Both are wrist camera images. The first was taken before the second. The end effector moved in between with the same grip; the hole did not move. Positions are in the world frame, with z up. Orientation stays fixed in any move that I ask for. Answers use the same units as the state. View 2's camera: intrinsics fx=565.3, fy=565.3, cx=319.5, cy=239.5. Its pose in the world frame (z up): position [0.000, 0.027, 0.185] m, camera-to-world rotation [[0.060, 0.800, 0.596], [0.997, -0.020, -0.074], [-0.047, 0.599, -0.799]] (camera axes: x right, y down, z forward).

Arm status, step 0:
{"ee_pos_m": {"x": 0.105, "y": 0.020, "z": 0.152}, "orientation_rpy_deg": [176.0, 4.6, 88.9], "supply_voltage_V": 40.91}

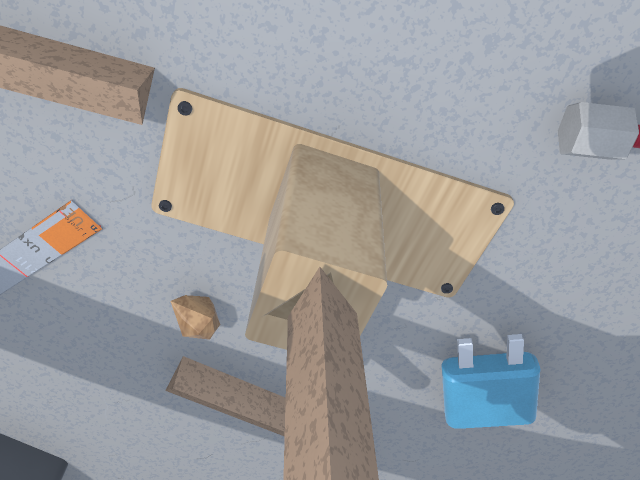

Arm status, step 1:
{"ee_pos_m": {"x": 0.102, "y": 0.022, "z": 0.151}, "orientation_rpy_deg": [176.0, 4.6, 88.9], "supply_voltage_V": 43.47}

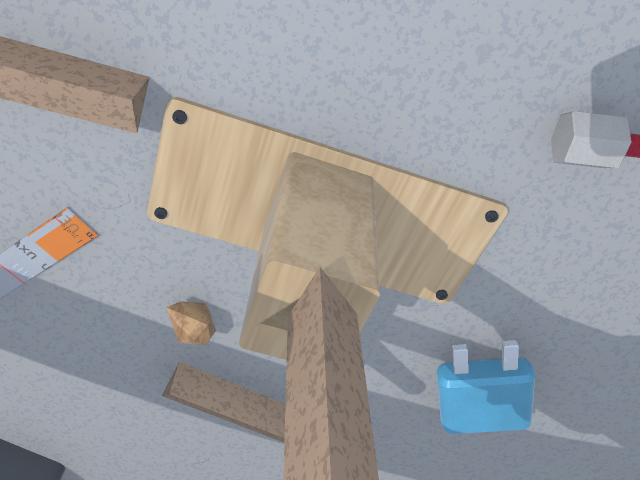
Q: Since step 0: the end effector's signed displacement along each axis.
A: {"x": -0.003, "y": 0.002, "z": -0.001}
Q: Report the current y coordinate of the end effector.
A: 0.022 m
